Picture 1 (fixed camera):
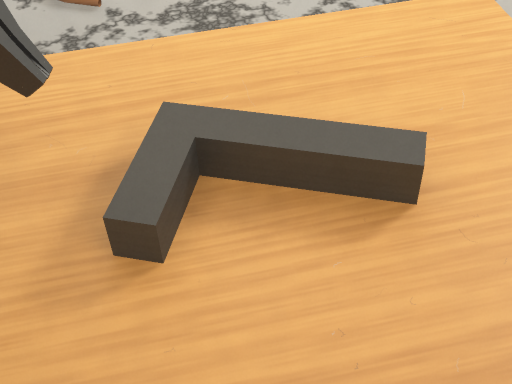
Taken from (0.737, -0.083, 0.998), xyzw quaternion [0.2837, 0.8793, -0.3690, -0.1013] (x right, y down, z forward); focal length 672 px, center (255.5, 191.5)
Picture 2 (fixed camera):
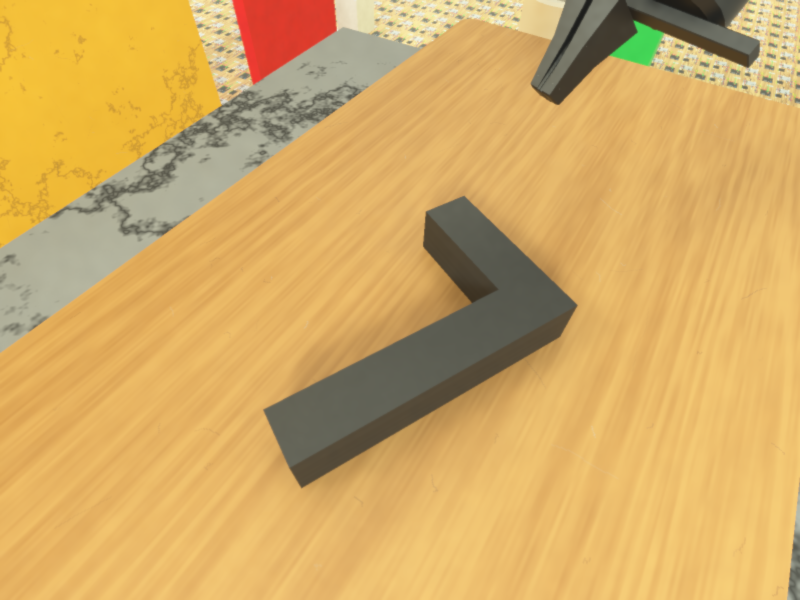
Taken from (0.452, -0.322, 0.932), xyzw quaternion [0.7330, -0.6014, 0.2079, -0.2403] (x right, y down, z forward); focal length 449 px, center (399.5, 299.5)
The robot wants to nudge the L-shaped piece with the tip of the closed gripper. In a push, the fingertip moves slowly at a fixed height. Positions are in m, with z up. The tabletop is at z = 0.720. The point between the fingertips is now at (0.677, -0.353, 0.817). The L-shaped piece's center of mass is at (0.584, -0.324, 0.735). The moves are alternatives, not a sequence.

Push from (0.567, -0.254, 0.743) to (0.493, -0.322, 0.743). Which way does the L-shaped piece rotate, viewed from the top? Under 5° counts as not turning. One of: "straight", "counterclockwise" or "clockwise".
counterclockwise

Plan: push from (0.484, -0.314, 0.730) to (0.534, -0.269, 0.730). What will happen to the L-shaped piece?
It slides, and turns clockwise by about 25° (seen from above).

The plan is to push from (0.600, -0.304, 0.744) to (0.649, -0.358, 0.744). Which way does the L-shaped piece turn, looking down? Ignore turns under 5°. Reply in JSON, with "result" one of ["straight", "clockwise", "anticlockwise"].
{"result": "clockwise"}
